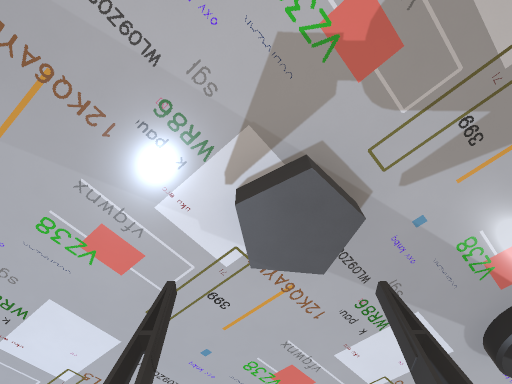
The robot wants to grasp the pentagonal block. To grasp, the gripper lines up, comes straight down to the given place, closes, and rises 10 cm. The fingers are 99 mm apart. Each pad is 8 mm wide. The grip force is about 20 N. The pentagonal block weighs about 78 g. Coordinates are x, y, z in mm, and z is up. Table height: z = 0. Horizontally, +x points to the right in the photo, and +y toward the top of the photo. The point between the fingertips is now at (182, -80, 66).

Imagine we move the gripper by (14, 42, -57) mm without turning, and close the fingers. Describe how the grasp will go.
A finger catches its edge, and pushes it aside.
